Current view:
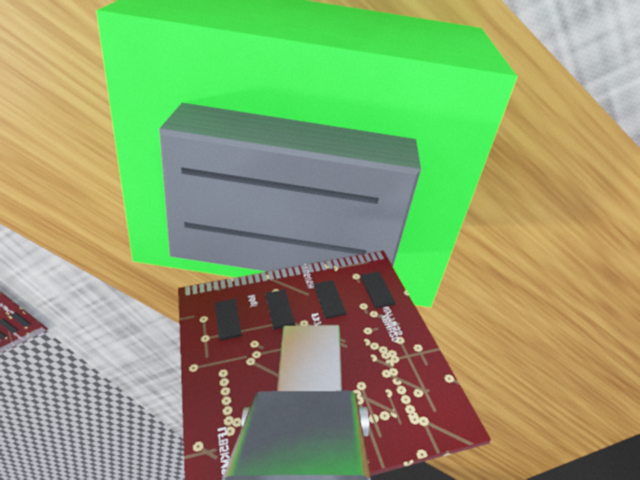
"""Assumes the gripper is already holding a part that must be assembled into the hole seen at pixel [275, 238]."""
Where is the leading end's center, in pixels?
[285, 269]
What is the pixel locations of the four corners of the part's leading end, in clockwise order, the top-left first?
[181, 286], [380, 250], [379, 254], [182, 290]
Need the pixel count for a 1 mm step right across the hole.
2.9
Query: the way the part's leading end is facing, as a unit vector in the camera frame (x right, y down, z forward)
[-0.25, -0.60, 0.76]
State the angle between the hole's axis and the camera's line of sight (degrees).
38°
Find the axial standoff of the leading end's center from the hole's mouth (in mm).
22 mm
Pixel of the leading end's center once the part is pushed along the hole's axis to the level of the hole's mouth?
[294, 227]
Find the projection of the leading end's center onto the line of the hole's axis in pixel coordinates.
[263, 281]
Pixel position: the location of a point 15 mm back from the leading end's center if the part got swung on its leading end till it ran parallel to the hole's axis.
[277, 304]
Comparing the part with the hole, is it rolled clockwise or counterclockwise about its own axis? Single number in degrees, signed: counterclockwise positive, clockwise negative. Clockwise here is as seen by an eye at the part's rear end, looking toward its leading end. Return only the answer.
+8
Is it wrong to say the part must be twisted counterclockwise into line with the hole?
Yes
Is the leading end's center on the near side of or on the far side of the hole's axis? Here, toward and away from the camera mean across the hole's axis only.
Near side
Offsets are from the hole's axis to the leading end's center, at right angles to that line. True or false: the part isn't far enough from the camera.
True
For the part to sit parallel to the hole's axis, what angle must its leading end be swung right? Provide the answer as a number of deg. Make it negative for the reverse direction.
+19
